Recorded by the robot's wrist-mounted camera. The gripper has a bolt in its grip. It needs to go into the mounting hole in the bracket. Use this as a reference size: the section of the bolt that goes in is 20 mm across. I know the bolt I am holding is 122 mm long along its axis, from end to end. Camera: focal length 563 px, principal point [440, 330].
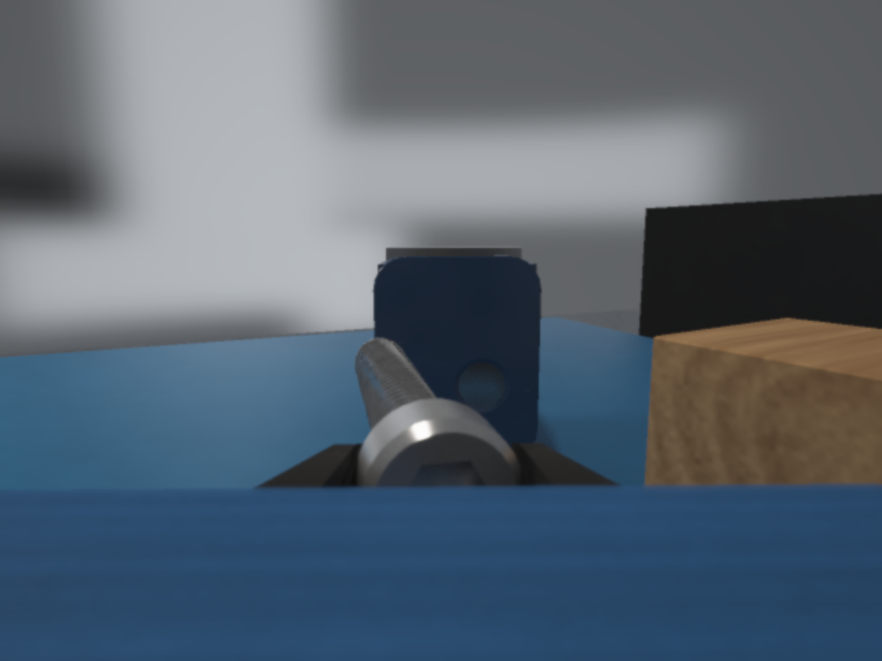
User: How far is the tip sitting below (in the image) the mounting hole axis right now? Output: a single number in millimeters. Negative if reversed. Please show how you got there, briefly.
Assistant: Tip at [379, 361], mounting hole at [482, 385]
Gap along the axis ≈ 23.2 mm
Pushed straight in, it lands at [385, 349]
Its miss has a component of 35.7 px up in the image
Scale that way ≈ 2.25 px/mm
Offset = 35.7 / 2.25 = 15.9 mm
Answer: -15.9
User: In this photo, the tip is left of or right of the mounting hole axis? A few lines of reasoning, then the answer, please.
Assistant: Tip at [379, 361], mounting hole at [482, 385]
Gap along the axis ≈ 23.2 mm
Pushed straight in, it lands at [385, 349]
Its miss has a component of 96.4 px left
Scale that way ≈ 2.31 px/mm
Offset = 96.4 / 2.31 = 41.7 mm
Answer: left
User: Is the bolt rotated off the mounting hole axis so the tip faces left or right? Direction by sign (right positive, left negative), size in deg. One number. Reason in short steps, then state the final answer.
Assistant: Tip at [379, 361]
50 mm back along its center line: [395, 396]
If it were straight, that would be at [361, 398]
The difference has a component of 34.4 px right
At about 3.29 px/mm, that's 34.4 / 3.29 = 10.5 mm
Its tail end leans asin(10.5 / 50) = 12° that way, so its tip points left
Answer: -12
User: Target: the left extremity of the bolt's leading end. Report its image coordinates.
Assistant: [356, 362]
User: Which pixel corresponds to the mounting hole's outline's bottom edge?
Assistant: [481, 407]
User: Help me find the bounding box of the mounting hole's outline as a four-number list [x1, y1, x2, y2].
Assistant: [459, 363, 505, 407]
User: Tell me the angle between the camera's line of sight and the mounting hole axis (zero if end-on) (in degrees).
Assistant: 16°
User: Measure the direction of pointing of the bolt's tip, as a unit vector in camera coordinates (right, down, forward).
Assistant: [-0.21, -0.16, 0.97]
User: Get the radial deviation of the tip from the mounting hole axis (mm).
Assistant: 44.7 mm
